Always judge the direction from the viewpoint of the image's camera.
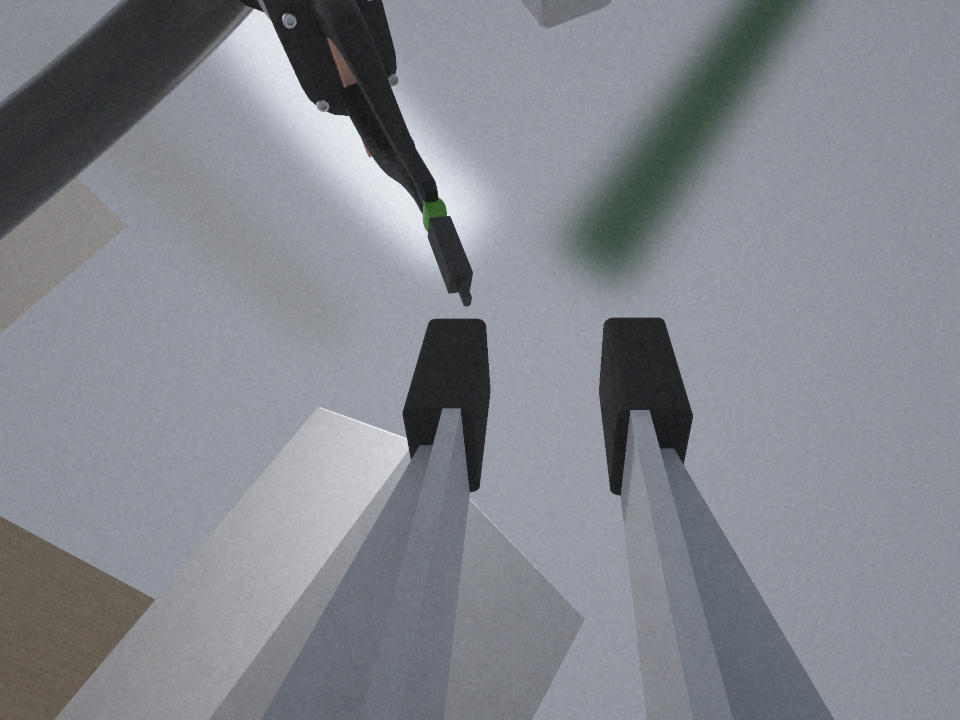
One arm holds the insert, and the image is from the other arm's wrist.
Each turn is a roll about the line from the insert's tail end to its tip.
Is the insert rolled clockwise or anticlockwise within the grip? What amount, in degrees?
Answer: Clockwise, 16 degrees
